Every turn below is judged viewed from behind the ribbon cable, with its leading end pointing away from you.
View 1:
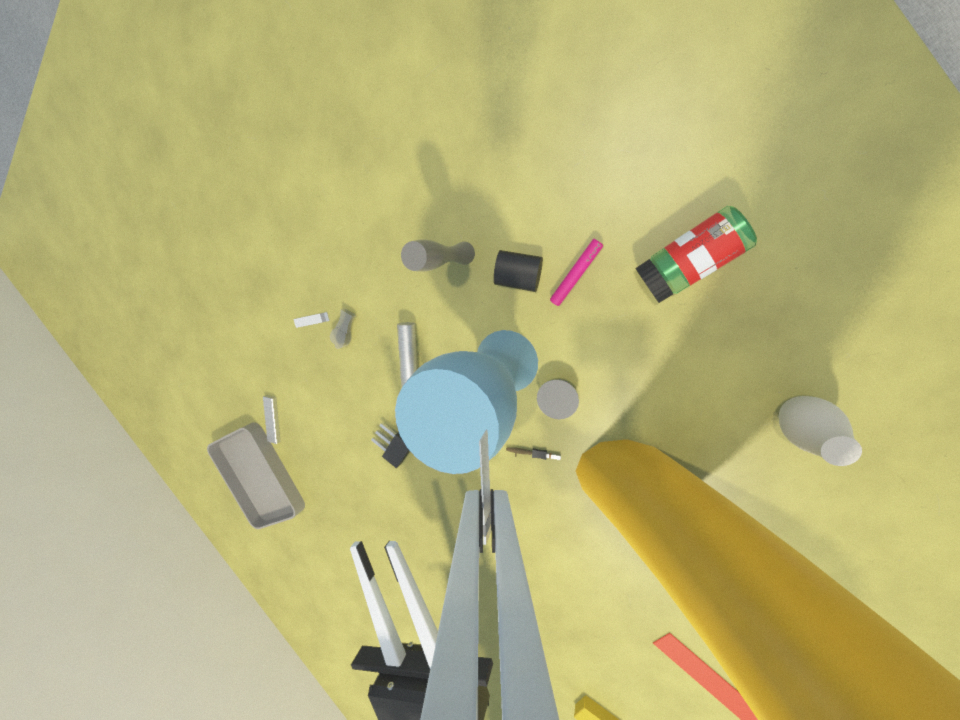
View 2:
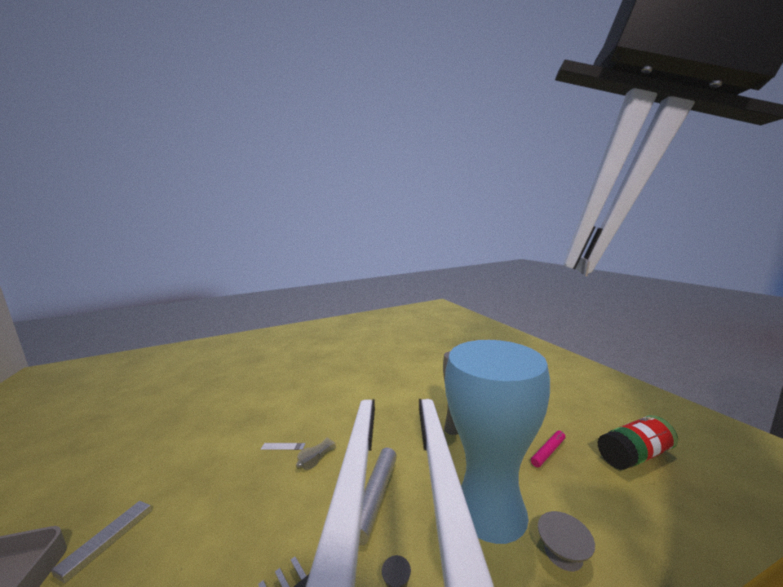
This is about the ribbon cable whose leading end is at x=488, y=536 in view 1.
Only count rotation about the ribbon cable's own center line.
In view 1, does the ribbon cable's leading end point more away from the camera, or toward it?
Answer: away
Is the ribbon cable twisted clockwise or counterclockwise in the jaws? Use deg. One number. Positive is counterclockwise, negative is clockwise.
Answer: -17
